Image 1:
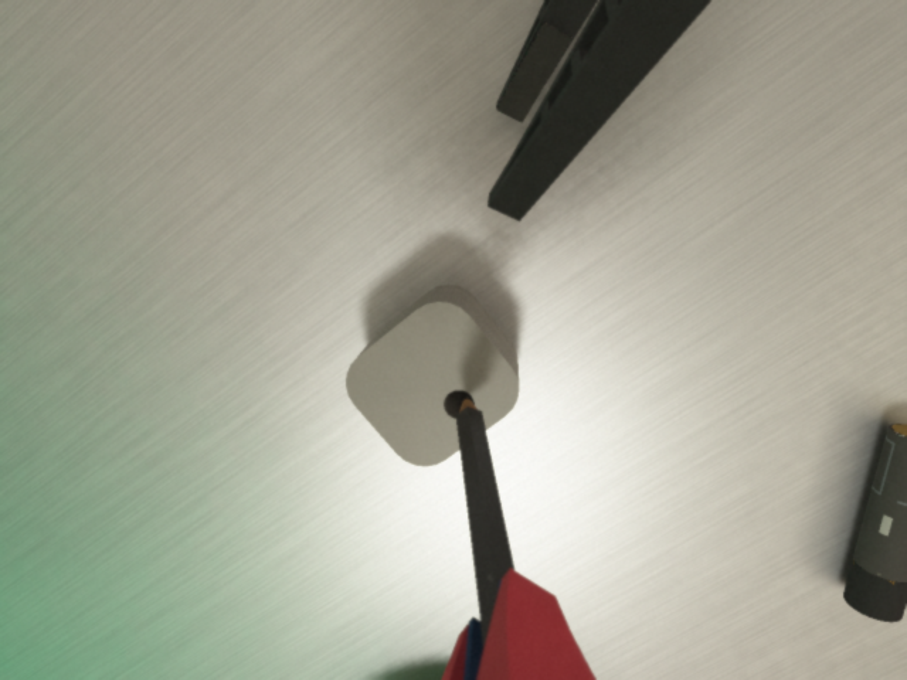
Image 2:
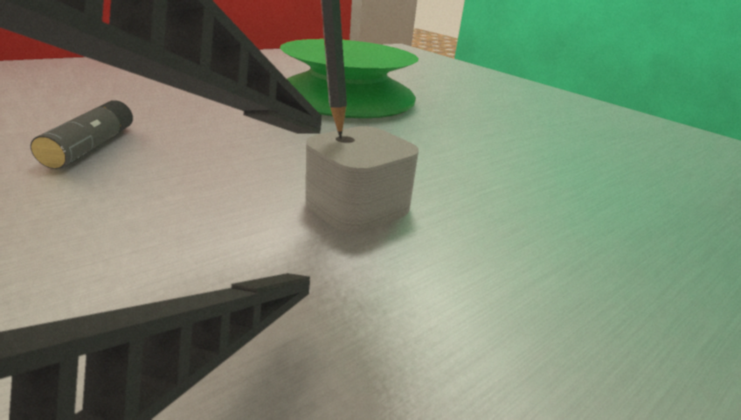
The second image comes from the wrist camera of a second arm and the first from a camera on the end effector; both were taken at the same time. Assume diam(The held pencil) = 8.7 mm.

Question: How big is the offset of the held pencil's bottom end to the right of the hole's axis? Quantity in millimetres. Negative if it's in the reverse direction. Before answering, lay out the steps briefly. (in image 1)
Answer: Leading end at (466, 397), hole at (459, 404)
Gap along the axis ≈ 1.2 mm
Pushed straight in, it lands at (466, 396)
Its miss has a component of 5.6 px right
Scale that way ≈ 3.28 px/mm
Offset = 5.6 / 3.28 = 1.7 mm
Answer: 1.7

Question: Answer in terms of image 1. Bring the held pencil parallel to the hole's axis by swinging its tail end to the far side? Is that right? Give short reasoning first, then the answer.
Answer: If it were straight, the held pencil would be seen about 19° from end-on
It's seen about 24° from end-on
Its tail end leans 24 - 19 = 5° to the far side, so its leading end points to the near side
Answer: no

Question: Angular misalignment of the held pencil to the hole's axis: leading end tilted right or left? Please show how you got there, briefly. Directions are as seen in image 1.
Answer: Leading end at (466, 397)
50 mm back along its center line: (480, 485)
If it were straight, that would be at (453, 467)
The difference has a component of 30.8 px right
At about 4.32 px/mm, that's 30.8 / 4.32 = 7.1 mm
Its tail end leans asin(7.1 / 50) = 8° that way, so its leading end points left
Answer: left

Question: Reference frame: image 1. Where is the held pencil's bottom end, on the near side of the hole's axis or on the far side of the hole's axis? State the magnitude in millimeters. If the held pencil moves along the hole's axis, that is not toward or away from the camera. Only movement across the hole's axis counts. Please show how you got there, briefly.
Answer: Image 1: leading end at (466, 397), hole at (459, 404)
Image 2: leading end at (340, 138), hole at (345, 139)
Let g be the gap along the axis, d the offset away from image 1's camera, and s the offset to the right in image 1
s ≈ 1.7 mm
In image 1 it looks -2.5 mm out along the axis: 0.34 g + 0.94 d - 0.01 s = -2.5
In image 2 it looks 0.2 mm out along the axis: 0.93 g + 0.35 d + 0.06 s = 0.2
Solving: g = 1.3 mm, d = -3.1 mm
Answer: near side, 3.1 mm
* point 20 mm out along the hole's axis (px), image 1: (454, 428)
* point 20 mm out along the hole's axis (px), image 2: (347, 98)
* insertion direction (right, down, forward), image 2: [-0.09, 0.86, 0.50]
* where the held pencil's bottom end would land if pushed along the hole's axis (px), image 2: (340, 141)

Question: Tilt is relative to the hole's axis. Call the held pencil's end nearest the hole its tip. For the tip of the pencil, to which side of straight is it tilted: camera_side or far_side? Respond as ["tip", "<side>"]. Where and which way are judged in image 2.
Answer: ["tip", "camera_side"]

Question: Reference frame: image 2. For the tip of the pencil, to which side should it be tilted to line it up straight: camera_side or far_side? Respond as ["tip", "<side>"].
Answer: ["tip", "far_side"]

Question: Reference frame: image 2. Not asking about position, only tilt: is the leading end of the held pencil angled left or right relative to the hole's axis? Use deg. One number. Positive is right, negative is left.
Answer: 7

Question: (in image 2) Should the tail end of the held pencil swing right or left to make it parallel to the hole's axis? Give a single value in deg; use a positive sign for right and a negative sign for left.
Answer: 7
